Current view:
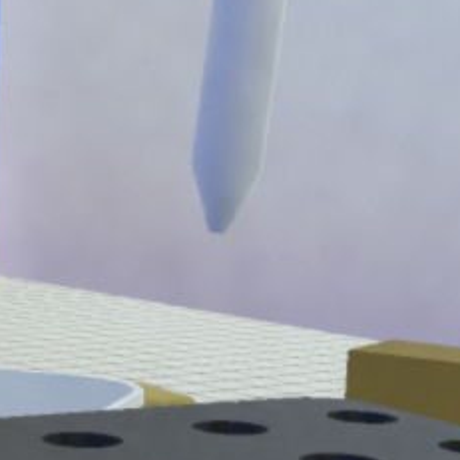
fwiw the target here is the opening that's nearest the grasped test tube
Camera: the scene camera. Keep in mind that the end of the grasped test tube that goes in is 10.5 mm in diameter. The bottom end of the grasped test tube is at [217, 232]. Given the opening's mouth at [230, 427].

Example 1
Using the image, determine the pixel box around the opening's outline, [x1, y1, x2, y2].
[191, 420, 269, 435]
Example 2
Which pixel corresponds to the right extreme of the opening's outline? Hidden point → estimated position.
[269, 429]
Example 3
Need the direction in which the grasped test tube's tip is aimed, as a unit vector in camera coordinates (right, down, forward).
[-0.13, 0.98, 0.13]
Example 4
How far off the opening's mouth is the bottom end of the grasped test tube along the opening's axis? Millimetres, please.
27.7 mm
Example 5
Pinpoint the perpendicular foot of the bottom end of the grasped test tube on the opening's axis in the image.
[240, 236]
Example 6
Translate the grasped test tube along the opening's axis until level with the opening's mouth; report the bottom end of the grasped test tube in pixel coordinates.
[207, 419]
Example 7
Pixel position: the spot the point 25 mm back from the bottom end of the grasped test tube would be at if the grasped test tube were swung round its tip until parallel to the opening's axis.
[225, 58]
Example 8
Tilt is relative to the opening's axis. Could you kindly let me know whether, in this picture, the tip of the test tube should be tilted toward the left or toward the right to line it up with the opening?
The tip should be tilted toward the right.
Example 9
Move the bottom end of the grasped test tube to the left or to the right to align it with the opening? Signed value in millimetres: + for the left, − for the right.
-3.4
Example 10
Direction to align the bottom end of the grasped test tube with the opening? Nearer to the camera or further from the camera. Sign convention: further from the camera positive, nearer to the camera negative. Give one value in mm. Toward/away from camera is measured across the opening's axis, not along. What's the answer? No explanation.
-6.1
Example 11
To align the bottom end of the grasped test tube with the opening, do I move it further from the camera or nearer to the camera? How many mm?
nearer, 6.1 mm
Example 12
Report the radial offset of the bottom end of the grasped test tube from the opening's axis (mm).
6.9 mm
